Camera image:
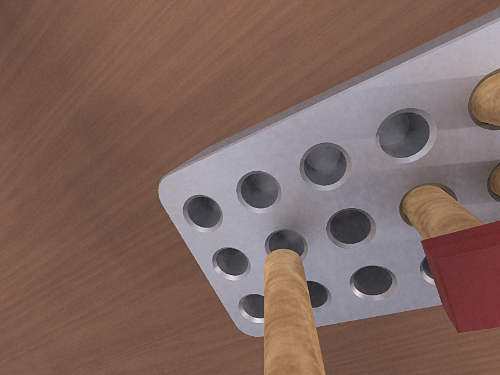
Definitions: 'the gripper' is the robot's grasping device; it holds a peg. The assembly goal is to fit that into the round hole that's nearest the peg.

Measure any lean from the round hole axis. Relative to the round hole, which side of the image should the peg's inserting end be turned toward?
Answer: Right
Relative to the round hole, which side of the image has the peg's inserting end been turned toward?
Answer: Left
